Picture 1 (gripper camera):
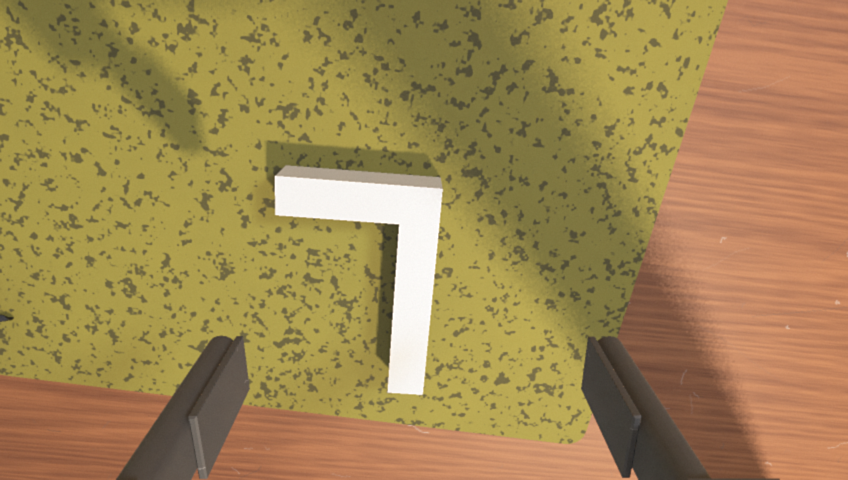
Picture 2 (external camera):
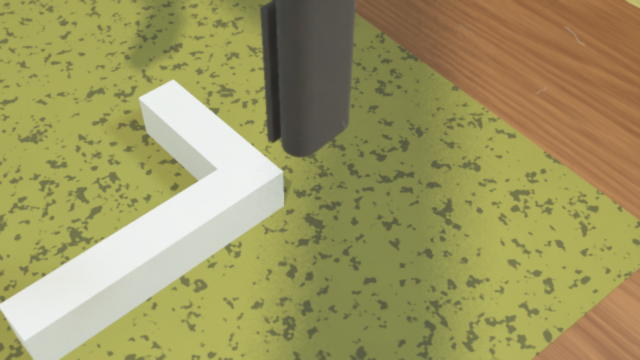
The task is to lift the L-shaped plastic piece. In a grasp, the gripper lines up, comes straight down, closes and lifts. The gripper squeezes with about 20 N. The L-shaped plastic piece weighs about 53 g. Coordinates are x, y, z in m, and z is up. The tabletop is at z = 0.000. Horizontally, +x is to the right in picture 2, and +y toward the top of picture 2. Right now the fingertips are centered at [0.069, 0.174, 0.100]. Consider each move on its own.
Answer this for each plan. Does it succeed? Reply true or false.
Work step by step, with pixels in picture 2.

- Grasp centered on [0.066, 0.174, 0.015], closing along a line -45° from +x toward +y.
Open fingertips: [103, 143] and [287, 306]
Their height above the table: 0.015 m
Way in: clear.
The fingers overlap it by 0.005 m from their tips.
Width at the pads: 0.017 m
Once gripped, the pads press on it head-on.
Weight: about 53 g
Center of mass: [171, 209], 0.012 m horizontally from the middle of where it's gripped
The pads can hold that.
Answer: true

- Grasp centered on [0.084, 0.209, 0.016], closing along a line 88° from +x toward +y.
Open fingertips: [224, 257] and [253, 63]
Their height above the table: 0.016 m
Way in: clear.
The fingers overlap it by 0.005 m from their tips.
They meet a corner or a slope.
That's too steep for friction to hold.
Answer: false

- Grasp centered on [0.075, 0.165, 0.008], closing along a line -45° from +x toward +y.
Open fingertips: [125, 172] and [312, 340]
Their height above the table: 0.008 m
Way in: clear.
The fingers overlap it by 0.013 m from their tips.
Width at the pads: 0.017 m
Once gripped, the pads press on it head-on.
Weight: about 53 g
Center of mass: [171, 209], 0.012 m horizontally from the middle of where it's gripped
The pads can hold that.
Answer: true

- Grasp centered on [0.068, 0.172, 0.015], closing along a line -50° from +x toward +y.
Open fingertips: [118, 141] and [281, 320]
Their height above the table: 0.015 m
Way in: clear.
The fingers overlap it by 0.006 m from their tips.
Width at the pads: 0.017 m
Once gripped, the pads press on it head-on.
Weight: about 53 g
Center of mass: [171, 209], 0.012 m horizontally from the middle of where it's gripped
The pads can hold that.
Answer: true

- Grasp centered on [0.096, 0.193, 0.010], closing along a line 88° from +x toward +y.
Open fingertips: [255, 307] and [278, 97]
Their height above the table: 0.010 m
Way in: clear.
The fingers overlap it by 0.010 m from their tips.
They meet a corner or a slope.
That's too steep for friction to hold.
Answer: false

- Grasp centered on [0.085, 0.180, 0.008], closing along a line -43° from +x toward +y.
Open fingertips: [152, 146] and [345, 298]
Their height above the table: 0.008 m
Way in: a finger hits the L-shaped plastic piece at [160, 117].
Answer: false

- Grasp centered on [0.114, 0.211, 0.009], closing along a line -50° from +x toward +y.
Open fingertips: [238, 90] and [406, 238]
Their height above the table: 0.009 m
Way in: clear.
Between the pads: nothing. They close 0.011 m to the side of it.
Answer: false

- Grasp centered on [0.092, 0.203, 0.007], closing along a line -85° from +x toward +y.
Open fingertips: [258, 88] and [266, 288]
Their height above the table: 0.007 m
Way in: clear.
The fingers overlap it by 0.014 m from their tips.
They meet a corner or a slope.
That's too steep for friction to hold.
Answer: false
